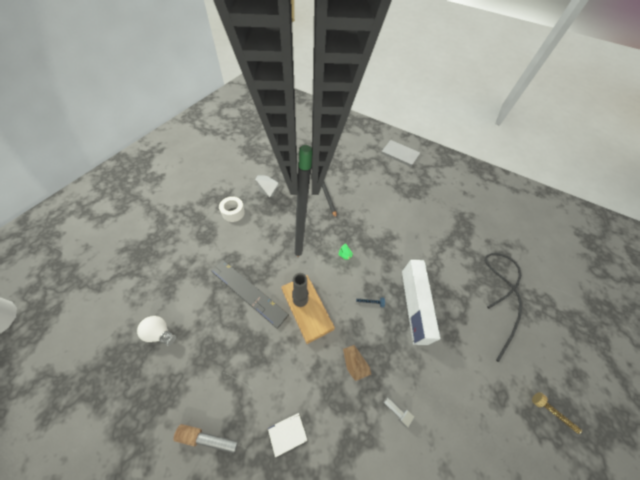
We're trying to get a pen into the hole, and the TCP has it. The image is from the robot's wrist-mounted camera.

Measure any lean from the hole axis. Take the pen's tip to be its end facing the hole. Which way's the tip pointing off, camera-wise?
Away from the camera.

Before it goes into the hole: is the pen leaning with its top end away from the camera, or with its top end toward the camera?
toward

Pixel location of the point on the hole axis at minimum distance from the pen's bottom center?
[299, 264]

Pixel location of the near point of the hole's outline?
[300, 284]

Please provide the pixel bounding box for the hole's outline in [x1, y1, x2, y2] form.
[294, 274, 305, 284]

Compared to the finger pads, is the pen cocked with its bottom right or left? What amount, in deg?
Left, 3°

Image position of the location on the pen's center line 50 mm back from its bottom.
[300, 228]

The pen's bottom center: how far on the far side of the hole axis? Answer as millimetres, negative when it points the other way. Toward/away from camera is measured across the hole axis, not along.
+7.4

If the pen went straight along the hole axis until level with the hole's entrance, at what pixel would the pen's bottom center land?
[298, 272]

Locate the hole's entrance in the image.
[300, 279]

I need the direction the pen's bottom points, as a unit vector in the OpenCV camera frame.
[-0.10, 0.50, 0.86]
